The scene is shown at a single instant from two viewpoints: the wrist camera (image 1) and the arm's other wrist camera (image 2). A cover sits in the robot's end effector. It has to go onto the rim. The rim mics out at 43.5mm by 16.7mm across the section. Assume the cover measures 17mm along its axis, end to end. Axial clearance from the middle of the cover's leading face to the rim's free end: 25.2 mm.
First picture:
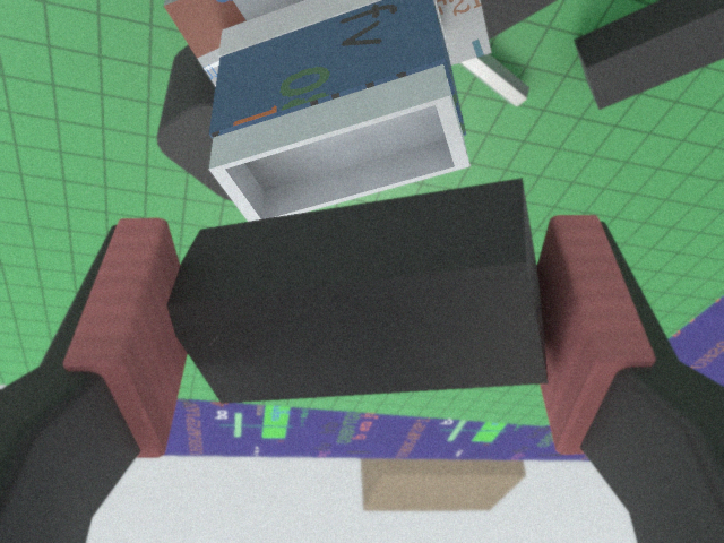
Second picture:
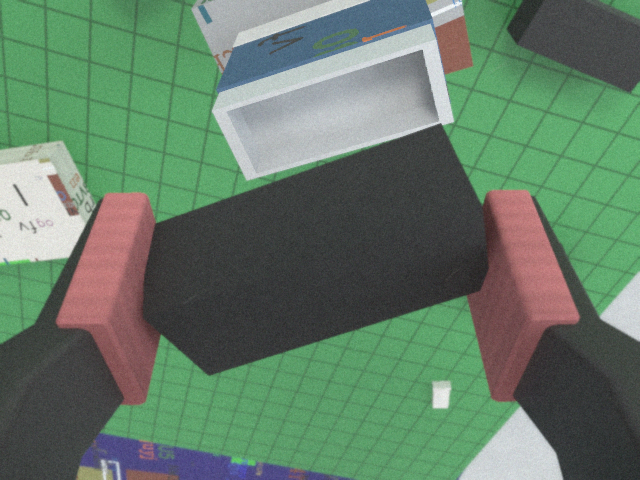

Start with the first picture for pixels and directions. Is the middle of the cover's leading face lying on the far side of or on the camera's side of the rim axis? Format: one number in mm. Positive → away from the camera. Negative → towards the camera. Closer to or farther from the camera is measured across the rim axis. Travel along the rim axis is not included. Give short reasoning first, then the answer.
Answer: The first picture: leading end at [369, 259], rim at [341, 167]
The second picture: leading end at [308, 216], rim at [332, 116]
Let g be the gap along the axis, d the offset away from the first picture's camera, and s the offset to the right in the first picture
s ≈ 3.6 mm
In the first picture it looks 13.6 mm out along the axis: 0.69 g + 0.72 d - 0.02 s = 13.6
In the second picture it looks 16.0 mm out along the axis: 0.45 g - 0.89 d + 0.04 s = 16.0
Solving: g = 25.1 mm, d = -5.1 mm
Final answer: -5.1
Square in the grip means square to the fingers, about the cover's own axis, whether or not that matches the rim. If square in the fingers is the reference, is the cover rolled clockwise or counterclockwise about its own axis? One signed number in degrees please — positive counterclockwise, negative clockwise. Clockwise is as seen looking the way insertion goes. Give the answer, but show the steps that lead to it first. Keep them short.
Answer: Across its leading end, its midline runs from [228, 278] to [532, 238]
Square in the fingers, that would run from [216, 244] to [531, 276]
So it's rolled about 17° counterclockwise
Final answer: +17
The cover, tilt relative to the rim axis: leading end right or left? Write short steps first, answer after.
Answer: Leading end at [369, 259]
10 mm back along its center line: [357, 306]
If it were straight, that would be at [373, 316]
The difference has a component of 14.8 px left
At about 7.27 px/mm, that's 14.8 / 7.27 = 2.0 mm
Its tail end leans asin(2.0 / 10) = 12° that way, so its leading end points right
Final answer: right
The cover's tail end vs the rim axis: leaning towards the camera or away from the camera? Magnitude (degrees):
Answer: towards, 12 degrees
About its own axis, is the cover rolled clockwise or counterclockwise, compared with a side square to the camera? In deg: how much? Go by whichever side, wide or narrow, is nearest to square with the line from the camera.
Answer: counterclockwise, 27 degrees
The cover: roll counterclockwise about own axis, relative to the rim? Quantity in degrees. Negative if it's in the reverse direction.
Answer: -1
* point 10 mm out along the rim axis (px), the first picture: [342, 209]
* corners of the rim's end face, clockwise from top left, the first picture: [208, 169], [449, 95], [470, 166], [252, 227]
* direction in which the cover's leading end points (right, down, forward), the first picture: [0.16, -0.65, 0.74]
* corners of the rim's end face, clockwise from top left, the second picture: [211, 110], [436, 39], [454, 121], [246, 180]
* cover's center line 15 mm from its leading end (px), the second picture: [325, 291]
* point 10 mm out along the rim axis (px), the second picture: [331, 142]
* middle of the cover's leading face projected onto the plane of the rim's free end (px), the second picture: [314, 140]
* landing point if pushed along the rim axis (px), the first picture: [360, 144]
